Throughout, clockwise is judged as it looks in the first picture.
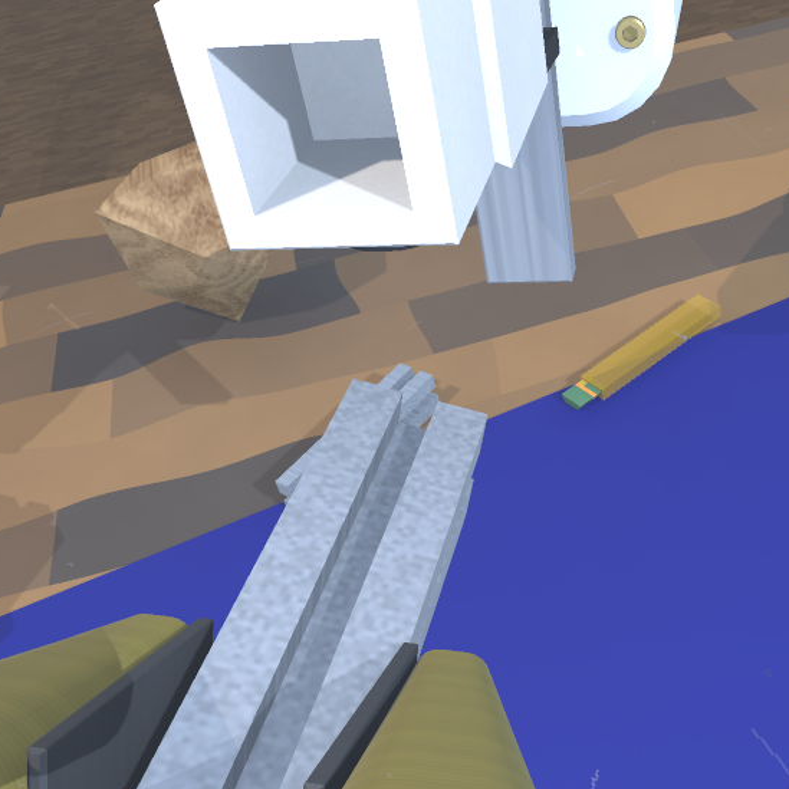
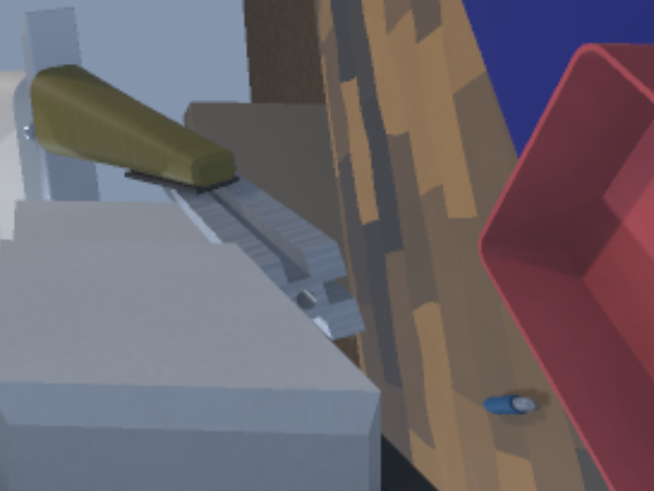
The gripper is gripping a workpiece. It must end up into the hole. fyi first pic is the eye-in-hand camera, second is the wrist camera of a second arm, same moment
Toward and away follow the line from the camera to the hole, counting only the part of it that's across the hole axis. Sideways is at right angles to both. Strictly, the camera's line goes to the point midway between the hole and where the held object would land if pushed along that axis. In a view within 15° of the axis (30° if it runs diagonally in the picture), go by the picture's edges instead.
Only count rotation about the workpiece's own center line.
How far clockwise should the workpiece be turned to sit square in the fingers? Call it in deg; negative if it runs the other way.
-10
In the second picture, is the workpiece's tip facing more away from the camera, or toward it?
Toward
